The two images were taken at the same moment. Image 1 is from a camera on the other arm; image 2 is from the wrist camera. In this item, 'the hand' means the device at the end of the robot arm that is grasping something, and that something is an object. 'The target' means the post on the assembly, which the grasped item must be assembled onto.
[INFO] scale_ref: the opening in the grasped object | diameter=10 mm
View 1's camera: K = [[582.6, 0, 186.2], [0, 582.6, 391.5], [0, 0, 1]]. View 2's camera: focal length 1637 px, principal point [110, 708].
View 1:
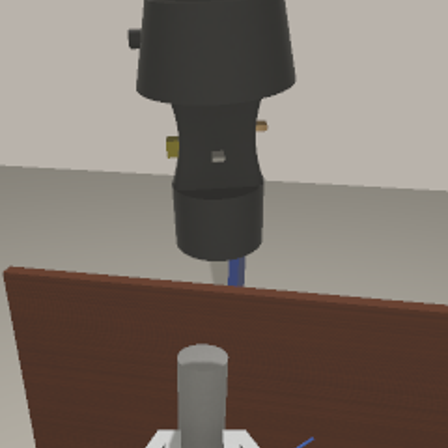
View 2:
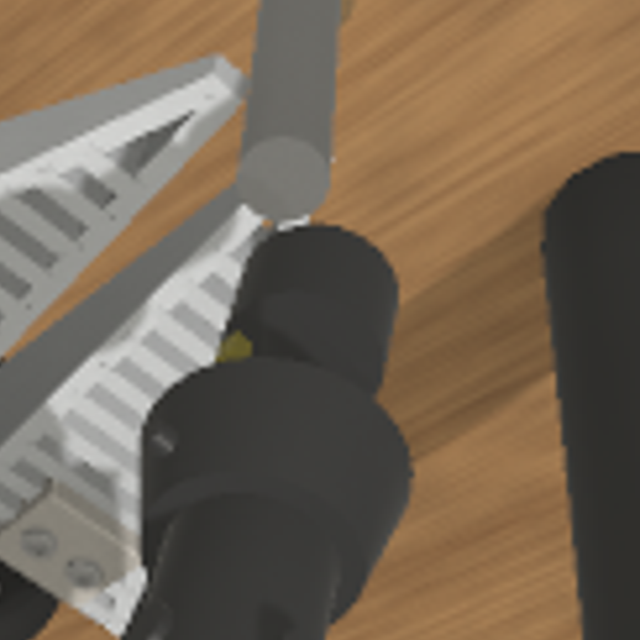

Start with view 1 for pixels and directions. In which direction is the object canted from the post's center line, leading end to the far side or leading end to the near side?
Far side
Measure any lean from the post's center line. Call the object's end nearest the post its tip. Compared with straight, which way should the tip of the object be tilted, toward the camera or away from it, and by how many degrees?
Toward the camera, 6°
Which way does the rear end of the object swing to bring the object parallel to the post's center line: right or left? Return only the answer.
Right
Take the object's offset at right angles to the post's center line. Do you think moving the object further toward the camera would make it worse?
No
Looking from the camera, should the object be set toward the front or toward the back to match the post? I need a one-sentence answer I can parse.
It should be set toward the front.
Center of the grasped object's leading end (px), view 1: [219, 241]
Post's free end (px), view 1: [202, 357]
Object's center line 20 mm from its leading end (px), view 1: [216, 121]
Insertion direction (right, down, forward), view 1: [0.00, 0.82, 0.58]
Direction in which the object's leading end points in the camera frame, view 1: [0.06, 0.75, 0.66]
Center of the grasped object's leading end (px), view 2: [319, 291]
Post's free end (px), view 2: [283, 180]
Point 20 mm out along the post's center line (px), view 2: [272, 289]
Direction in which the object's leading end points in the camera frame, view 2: [0.23, -0.75, 0.62]
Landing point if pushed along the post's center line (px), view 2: [326, 172]
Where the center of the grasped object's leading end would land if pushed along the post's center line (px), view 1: [215, 347]
